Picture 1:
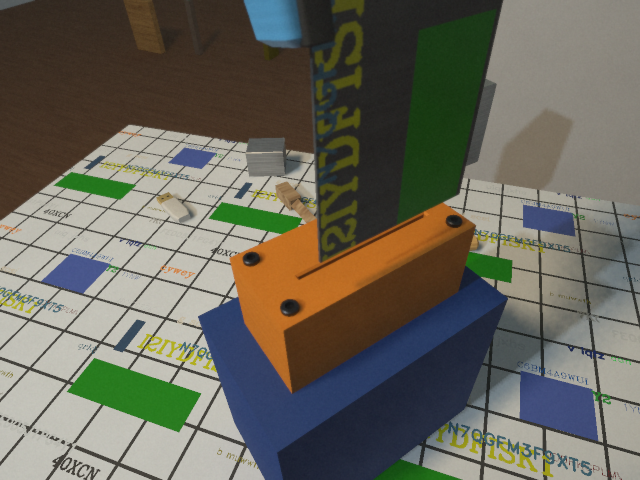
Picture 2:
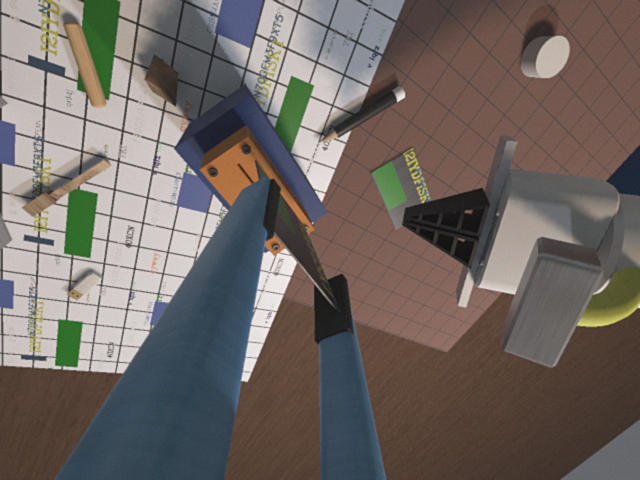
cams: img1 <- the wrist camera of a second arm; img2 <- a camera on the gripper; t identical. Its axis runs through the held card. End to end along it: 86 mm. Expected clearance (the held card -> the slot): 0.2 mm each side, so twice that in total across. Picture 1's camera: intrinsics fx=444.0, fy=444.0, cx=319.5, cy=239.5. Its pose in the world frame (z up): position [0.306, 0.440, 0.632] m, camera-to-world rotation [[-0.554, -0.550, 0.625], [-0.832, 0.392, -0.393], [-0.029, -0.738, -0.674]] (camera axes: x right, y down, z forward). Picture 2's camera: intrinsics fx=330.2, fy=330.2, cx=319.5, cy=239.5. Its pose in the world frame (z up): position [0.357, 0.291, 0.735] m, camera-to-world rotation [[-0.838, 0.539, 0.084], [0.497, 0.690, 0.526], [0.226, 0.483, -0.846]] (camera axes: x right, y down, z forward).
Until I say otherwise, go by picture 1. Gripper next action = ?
Shift the held card 8.4 mm left and 8.6 mm to the far side. Then guide it straight in.

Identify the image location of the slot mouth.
(366, 242)

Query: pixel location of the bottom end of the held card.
(394, 225)

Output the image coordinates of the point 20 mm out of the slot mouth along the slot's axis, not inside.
(369, 195)

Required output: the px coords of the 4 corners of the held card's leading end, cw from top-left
(322, 259), (454, 194), (456, 196), (324, 261)

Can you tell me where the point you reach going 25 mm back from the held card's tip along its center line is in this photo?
(402, 153)

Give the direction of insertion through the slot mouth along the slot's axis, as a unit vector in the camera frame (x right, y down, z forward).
[0.03, 0.74, 0.67]

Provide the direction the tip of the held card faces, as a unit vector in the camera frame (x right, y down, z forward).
[0.03, 0.74, 0.67]

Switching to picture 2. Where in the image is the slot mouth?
(263, 197)

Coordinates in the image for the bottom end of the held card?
(281, 195)

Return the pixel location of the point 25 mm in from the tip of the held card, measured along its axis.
(287, 212)

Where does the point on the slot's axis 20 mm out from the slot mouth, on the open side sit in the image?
(266, 209)

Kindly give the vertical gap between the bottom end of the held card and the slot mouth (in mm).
15.9

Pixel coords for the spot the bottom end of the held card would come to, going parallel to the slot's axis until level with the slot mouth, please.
(278, 186)

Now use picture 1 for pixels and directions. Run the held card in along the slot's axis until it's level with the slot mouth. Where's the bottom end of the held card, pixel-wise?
(390, 262)
